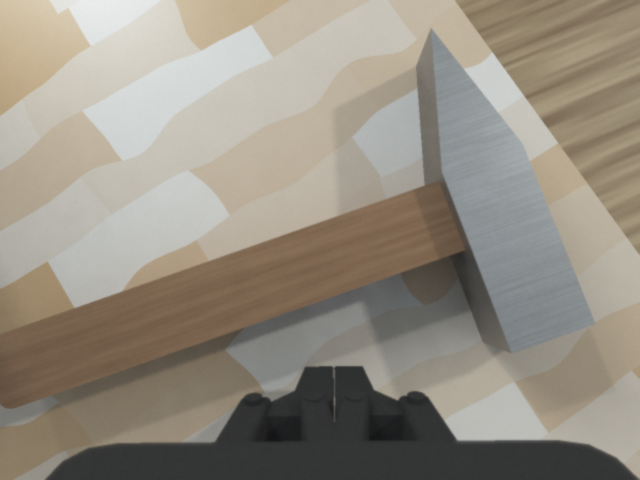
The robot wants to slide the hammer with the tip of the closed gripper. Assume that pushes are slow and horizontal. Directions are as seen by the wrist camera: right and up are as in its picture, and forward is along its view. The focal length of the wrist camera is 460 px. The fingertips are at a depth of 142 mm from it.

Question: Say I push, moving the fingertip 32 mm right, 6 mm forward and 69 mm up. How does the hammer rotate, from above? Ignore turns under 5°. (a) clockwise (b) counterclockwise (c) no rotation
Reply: a
